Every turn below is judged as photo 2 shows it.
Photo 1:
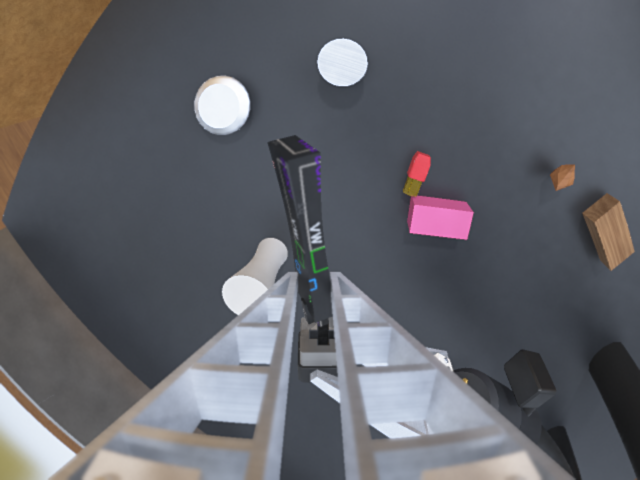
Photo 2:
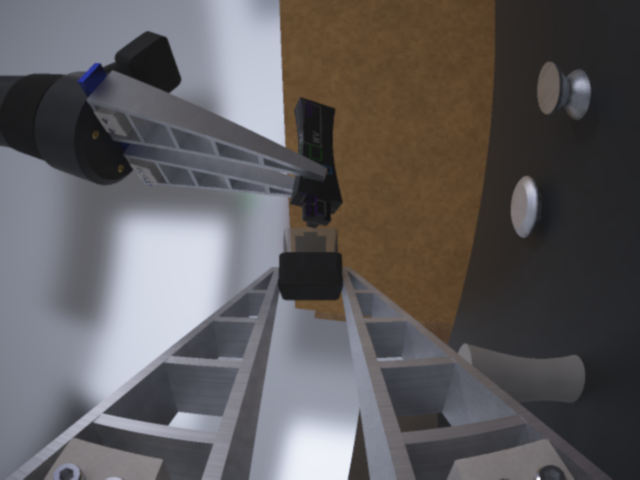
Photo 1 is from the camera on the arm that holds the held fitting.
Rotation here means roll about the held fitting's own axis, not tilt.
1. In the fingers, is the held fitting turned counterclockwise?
No
